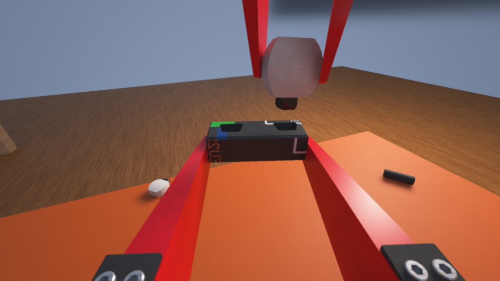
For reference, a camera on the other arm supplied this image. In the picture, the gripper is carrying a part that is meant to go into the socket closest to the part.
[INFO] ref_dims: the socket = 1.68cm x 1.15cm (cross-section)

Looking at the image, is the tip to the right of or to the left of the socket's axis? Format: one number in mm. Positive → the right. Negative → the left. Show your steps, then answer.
Tip at (286, 108), socket at (285, 126)
Gap along the axis ≈ 12.9 mm
Pushed straight in, it lands at (285, 125)
Its miss has a component of 0.6 px to the left
Scale that way ≈ 1.4 px/mm
Offset = 0.6 / 1.4 = 0.4 mm
Answer: -0.4
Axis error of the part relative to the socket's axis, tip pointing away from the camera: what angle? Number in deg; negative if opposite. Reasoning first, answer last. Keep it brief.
If it were straight, the part would be seen about 67° from end-on
It's seen about 79° from end-on
Its tail end leans 79 - 67 = 12° further from the camera, so its tip points nearer to the camera
Answer: -12
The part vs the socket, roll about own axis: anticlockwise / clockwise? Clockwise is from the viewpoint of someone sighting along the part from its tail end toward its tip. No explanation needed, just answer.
anticlockwise
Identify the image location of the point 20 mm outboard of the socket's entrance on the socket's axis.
(288, 99)
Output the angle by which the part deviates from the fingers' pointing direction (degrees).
15 degrees
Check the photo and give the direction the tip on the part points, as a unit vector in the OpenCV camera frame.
[-0.02, 0.94, 0.34]
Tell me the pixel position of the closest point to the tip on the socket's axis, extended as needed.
(287, 109)
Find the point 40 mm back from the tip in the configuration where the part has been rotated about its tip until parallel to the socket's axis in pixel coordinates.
(292, 45)
